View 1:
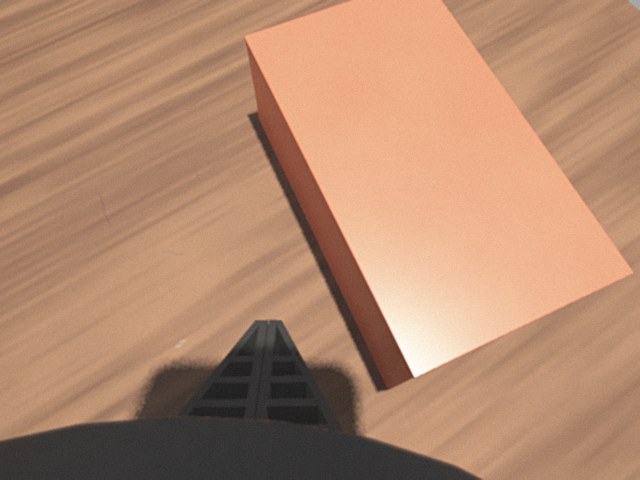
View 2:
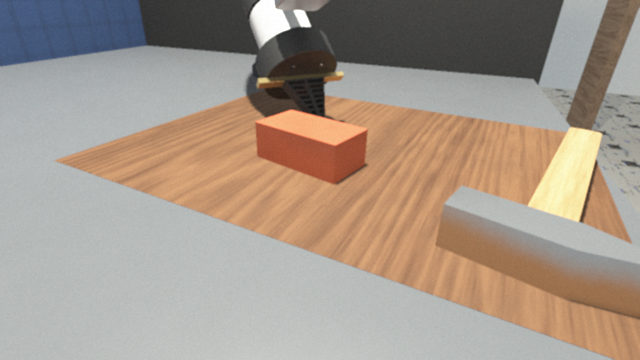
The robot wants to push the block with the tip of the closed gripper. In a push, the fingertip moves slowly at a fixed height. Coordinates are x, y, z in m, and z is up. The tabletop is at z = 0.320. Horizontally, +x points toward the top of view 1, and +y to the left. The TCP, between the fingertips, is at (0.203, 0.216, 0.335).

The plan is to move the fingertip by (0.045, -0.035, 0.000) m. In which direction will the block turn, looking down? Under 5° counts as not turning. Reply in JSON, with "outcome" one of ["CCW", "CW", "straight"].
{"outcome": "straight"}

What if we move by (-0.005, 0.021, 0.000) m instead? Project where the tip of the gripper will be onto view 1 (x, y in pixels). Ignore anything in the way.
(176, 357)
